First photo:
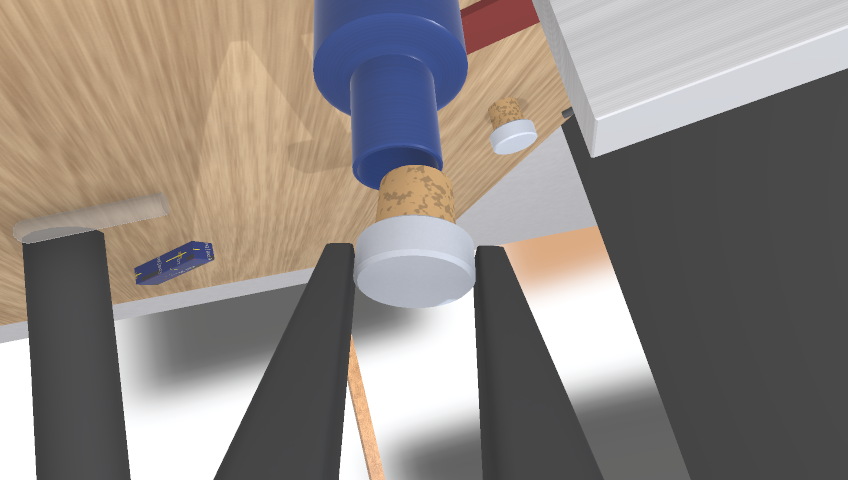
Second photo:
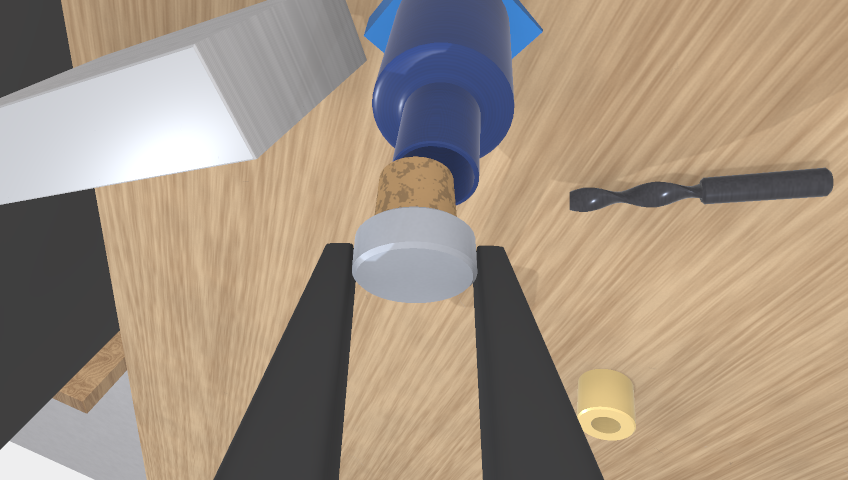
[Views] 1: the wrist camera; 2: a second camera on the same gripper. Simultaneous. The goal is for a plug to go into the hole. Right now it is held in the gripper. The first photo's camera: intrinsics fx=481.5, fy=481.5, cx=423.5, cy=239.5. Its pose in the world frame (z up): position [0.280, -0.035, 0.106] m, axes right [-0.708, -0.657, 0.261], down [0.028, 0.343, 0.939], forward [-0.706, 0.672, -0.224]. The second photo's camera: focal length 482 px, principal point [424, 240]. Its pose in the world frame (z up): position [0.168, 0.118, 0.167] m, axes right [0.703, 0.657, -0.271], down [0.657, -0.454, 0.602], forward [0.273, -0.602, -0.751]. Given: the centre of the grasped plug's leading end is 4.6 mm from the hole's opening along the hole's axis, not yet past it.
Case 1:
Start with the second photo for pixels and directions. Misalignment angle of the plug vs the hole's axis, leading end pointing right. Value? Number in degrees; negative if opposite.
-6
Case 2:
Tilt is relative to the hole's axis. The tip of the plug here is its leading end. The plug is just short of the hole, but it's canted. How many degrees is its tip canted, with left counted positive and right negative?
+6°
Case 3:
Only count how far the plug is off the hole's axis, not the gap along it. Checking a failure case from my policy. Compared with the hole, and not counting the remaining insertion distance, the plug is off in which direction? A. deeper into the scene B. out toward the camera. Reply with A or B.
B
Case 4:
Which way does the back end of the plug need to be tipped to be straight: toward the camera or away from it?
The back end needs to be tipped toward the camera.
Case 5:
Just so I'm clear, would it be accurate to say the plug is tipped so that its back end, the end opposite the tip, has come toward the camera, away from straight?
No
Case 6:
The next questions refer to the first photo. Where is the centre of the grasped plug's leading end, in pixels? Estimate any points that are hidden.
[416, 188]
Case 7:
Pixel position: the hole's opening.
[398, 170]
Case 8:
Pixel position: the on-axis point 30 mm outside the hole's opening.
[405, 277]
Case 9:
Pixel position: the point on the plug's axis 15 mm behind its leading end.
[415, 236]
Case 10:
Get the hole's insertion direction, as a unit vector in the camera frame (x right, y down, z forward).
[-0.08, -0.92, 0.39]
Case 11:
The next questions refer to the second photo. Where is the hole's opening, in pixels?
[434, 178]
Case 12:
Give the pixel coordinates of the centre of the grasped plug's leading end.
[416, 181]
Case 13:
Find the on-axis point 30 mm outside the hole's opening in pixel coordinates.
[424, 264]
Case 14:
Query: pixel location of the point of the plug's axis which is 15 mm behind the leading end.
[415, 229]
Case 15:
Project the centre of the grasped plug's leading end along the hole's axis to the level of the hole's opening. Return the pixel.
[418, 170]
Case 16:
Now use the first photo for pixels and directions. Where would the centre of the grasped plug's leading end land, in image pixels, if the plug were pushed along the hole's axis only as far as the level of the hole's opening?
[414, 174]
